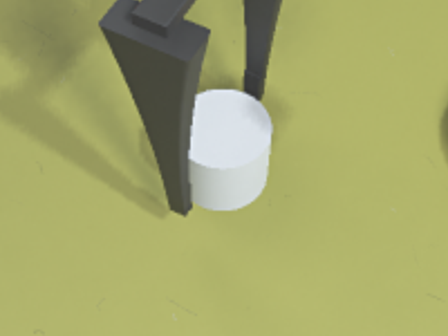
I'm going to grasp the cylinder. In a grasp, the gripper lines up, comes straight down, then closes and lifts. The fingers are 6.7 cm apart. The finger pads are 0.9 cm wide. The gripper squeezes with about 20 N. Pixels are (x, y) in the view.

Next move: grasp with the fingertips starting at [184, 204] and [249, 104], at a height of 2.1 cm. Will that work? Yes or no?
Yes
